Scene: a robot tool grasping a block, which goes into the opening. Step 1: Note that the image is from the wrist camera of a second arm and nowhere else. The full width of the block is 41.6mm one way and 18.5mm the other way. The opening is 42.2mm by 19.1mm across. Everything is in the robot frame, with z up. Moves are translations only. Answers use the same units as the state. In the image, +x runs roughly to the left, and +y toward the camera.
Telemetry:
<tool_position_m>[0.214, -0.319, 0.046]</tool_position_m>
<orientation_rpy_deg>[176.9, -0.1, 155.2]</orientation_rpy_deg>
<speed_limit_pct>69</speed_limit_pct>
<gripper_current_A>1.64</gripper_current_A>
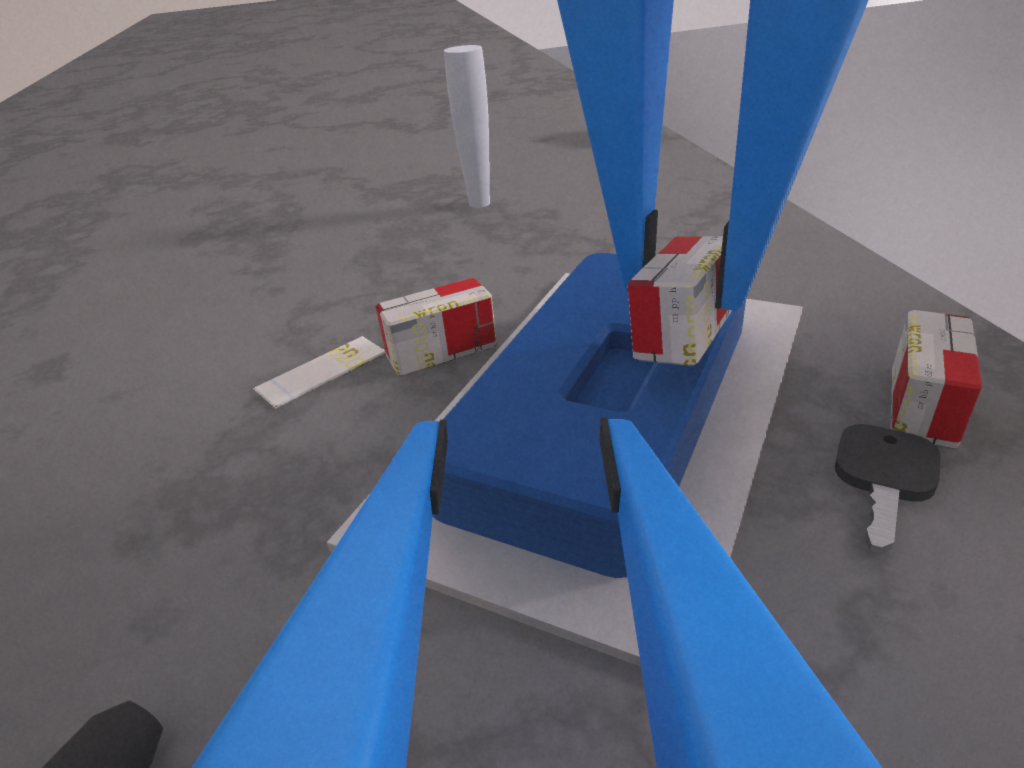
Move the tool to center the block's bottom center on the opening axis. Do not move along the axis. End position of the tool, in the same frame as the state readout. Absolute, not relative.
[0.234, -0.319, 0.046]
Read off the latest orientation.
[176.9, -0.1, 155.2]
